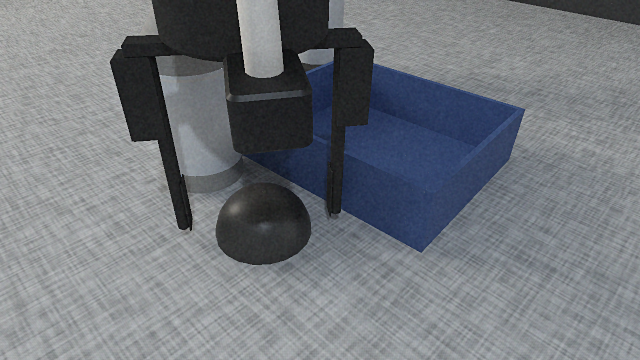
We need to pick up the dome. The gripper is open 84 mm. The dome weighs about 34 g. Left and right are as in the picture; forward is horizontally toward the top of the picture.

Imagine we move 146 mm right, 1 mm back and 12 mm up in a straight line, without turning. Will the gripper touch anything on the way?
Yes
